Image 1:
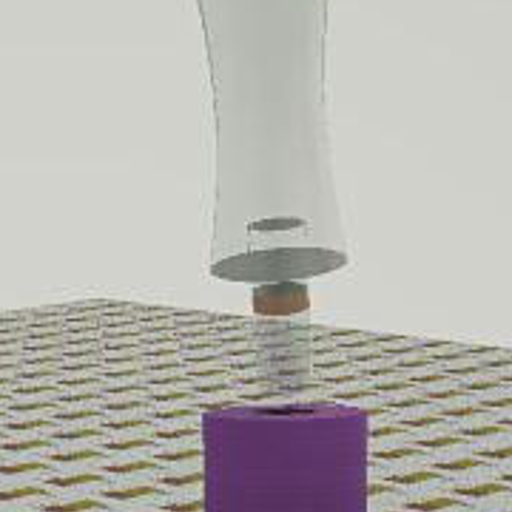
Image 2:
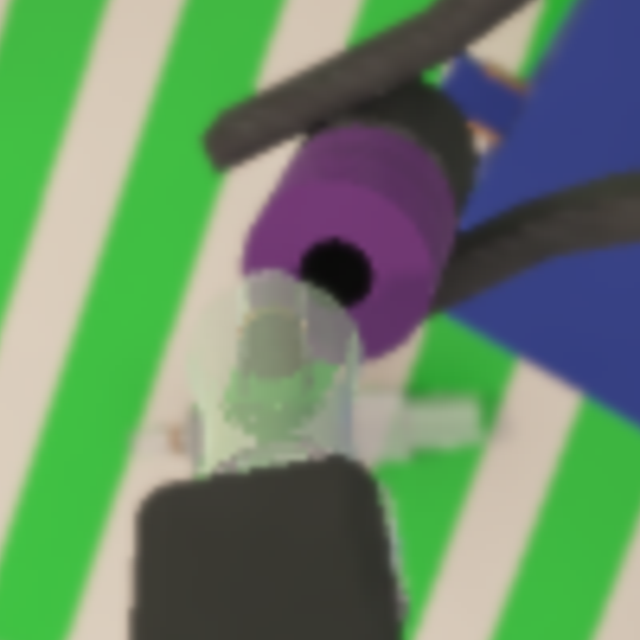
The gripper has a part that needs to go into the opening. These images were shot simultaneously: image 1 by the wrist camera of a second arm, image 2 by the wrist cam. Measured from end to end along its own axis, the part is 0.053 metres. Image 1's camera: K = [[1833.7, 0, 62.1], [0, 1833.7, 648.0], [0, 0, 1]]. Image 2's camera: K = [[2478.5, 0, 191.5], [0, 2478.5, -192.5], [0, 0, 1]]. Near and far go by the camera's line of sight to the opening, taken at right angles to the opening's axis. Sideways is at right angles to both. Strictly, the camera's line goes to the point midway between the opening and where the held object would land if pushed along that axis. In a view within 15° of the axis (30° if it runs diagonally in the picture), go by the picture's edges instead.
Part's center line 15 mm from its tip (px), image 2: (276, 397)
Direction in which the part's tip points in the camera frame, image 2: [0.01, -0.18, 0.98]
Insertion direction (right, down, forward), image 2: [0.24, -0.20, 0.95]
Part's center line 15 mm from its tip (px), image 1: (274, 191)
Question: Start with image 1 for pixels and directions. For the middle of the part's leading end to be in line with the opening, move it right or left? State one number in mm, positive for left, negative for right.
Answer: 0.1
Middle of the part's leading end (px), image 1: (285, 387)
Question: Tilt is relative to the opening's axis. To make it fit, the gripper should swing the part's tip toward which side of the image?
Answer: Left
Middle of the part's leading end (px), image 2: (269, 300)
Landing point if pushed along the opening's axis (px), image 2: (274, 290)
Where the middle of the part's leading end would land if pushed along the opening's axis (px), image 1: (285, 406)
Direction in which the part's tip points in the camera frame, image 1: [0.11, 0.90, 0.42]
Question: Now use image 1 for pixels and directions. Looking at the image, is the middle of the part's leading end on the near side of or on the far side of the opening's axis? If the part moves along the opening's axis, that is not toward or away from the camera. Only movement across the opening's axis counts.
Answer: Far side
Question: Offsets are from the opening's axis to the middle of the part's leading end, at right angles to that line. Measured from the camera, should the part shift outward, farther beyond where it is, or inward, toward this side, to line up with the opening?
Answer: Inward
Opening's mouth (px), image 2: (336, 274)
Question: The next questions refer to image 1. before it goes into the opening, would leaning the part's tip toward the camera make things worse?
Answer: no
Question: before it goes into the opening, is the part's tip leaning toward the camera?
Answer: no
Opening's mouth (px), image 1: (284, 411)
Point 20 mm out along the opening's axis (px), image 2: (271, 411)
